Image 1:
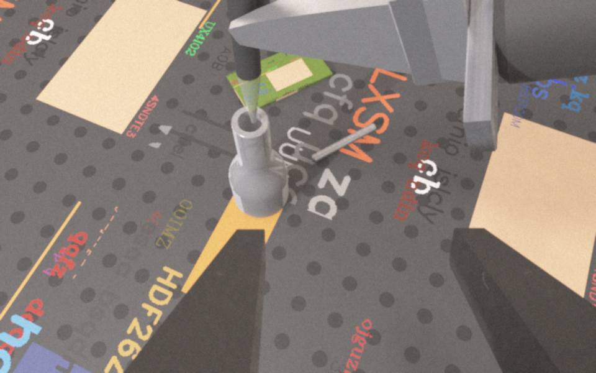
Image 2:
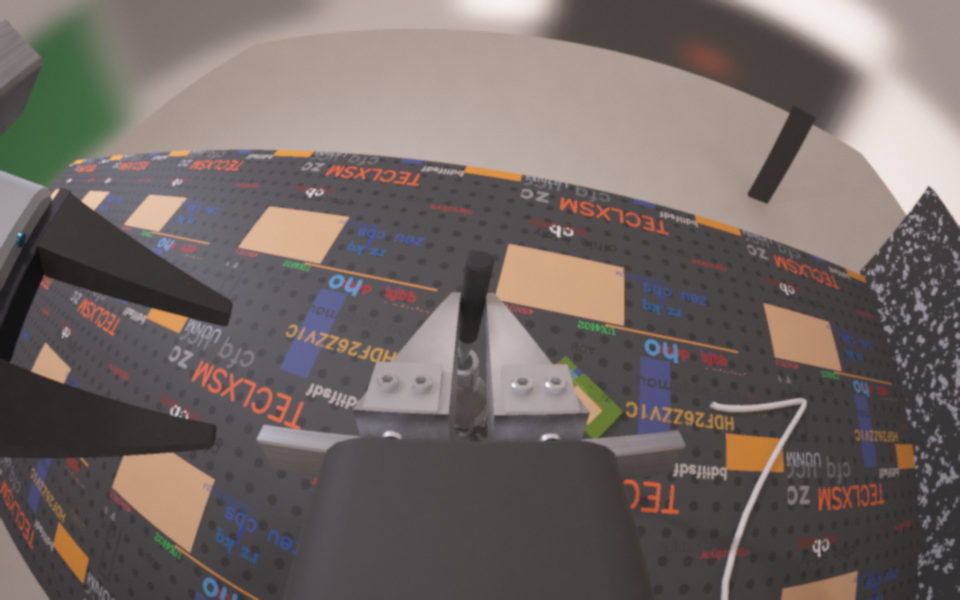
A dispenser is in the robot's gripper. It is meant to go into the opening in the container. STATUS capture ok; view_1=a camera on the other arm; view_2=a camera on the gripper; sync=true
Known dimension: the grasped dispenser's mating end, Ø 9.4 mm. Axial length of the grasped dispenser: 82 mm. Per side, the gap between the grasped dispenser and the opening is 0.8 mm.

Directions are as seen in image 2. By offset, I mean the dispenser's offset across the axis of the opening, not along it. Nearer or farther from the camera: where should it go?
farther
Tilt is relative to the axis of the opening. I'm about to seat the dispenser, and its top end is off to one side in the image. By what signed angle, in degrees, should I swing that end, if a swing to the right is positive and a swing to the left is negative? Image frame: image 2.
-5.2°
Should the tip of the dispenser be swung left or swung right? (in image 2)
It should be swung right.
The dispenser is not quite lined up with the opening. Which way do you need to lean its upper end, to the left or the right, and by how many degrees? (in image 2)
To the left, 5.2°
